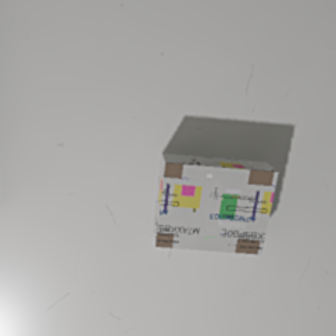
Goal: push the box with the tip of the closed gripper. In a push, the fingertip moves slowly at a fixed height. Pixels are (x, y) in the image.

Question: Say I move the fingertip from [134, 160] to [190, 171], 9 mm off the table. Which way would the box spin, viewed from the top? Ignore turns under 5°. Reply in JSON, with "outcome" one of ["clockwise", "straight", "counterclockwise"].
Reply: {"outcome": "clockwise"}
